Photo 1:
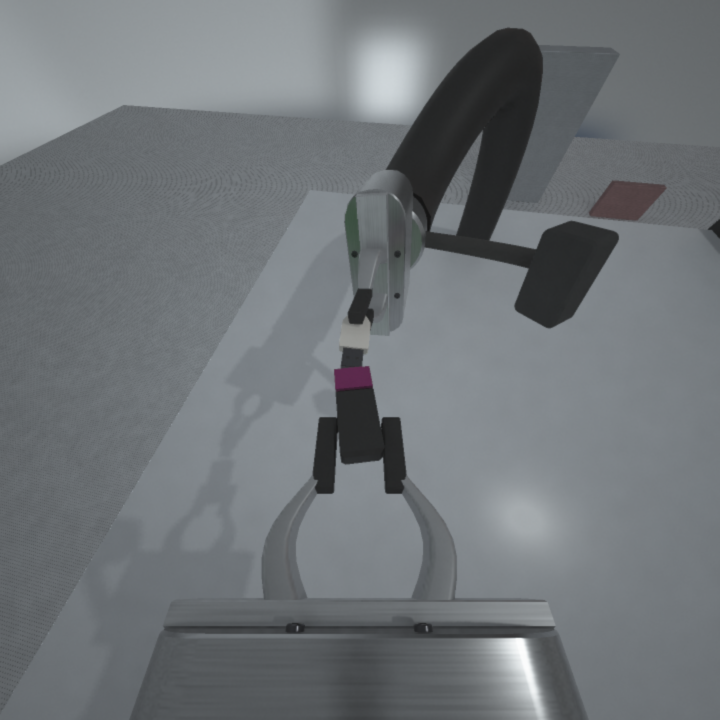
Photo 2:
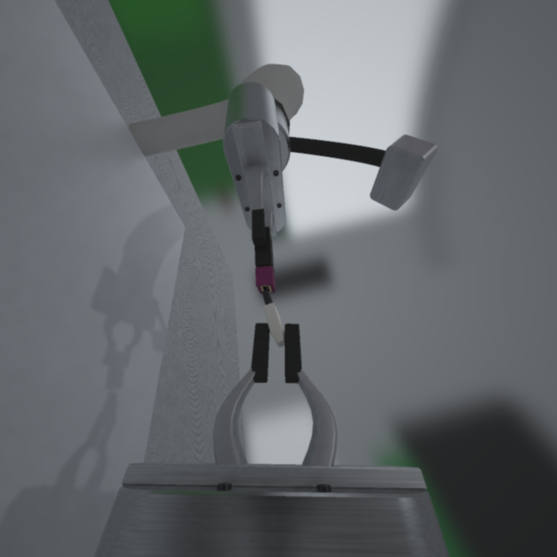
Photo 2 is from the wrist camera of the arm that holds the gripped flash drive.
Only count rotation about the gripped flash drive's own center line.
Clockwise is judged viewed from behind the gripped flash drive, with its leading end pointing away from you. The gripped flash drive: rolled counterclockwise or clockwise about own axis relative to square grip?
Counterclockwise
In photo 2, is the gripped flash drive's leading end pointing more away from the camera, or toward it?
Away
